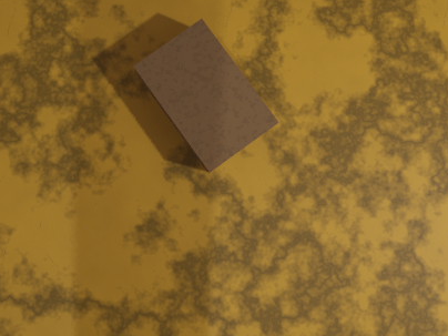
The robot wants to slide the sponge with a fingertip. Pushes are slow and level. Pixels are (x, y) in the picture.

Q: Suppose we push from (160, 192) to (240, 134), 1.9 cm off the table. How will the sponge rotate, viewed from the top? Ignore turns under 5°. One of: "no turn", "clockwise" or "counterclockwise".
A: counterclockwise

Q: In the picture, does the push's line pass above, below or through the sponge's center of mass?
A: Below it

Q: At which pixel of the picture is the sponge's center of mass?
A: (204, 97)

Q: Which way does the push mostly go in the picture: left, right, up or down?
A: right
